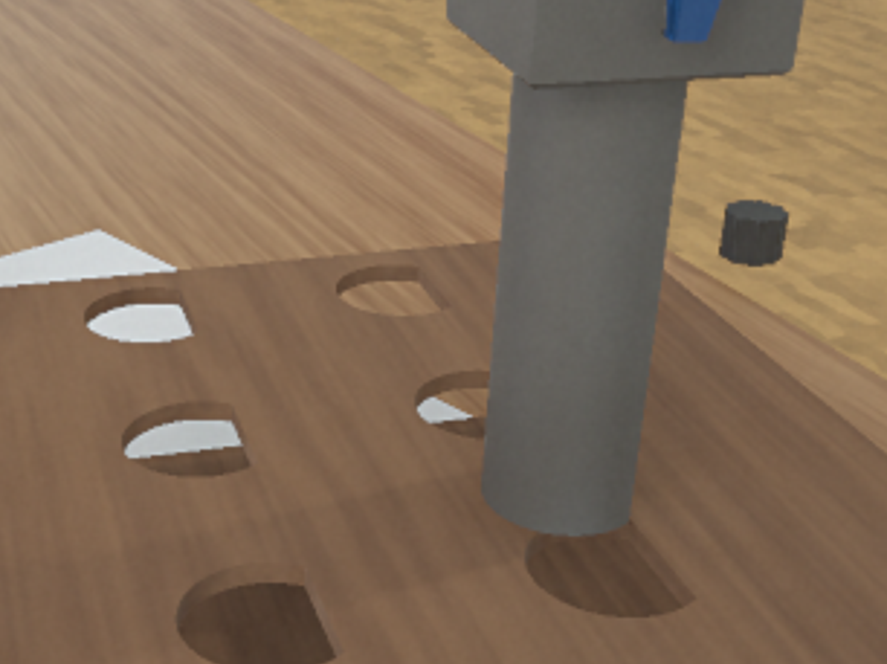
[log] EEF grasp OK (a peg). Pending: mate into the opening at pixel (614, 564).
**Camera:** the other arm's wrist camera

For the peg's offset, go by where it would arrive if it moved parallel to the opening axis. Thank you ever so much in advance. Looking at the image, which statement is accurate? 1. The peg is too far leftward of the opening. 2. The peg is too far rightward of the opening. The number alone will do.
1
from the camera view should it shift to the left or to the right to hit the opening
to the right
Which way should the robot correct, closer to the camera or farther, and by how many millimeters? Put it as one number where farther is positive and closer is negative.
-20.7 mm
